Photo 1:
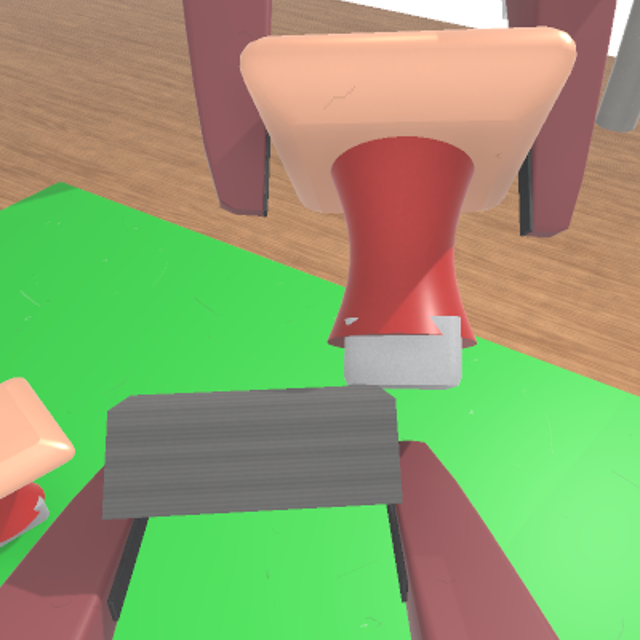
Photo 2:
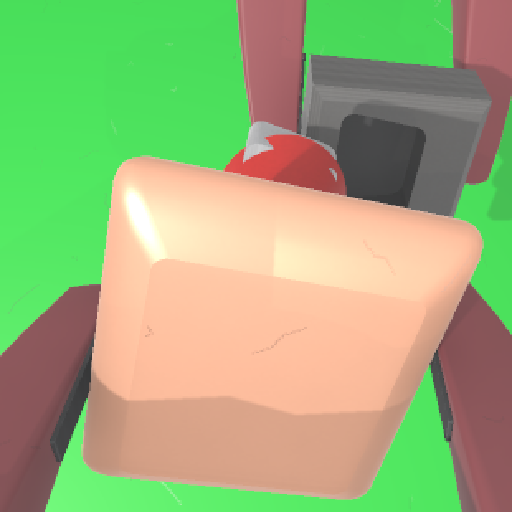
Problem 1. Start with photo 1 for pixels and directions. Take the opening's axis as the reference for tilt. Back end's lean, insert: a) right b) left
a
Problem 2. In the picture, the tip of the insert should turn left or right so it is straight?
right
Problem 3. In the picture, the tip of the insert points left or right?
left
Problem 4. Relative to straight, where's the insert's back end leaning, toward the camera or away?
It's leaning toward the camera.
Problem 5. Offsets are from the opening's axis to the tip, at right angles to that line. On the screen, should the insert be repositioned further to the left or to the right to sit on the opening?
It should be repositioned further to the left.
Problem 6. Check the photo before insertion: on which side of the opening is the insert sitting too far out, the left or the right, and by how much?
The right, 20 mm
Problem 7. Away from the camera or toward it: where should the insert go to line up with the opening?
Toward it
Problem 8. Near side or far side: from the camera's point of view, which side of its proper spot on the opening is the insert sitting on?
Far side
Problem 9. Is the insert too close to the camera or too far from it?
Too far
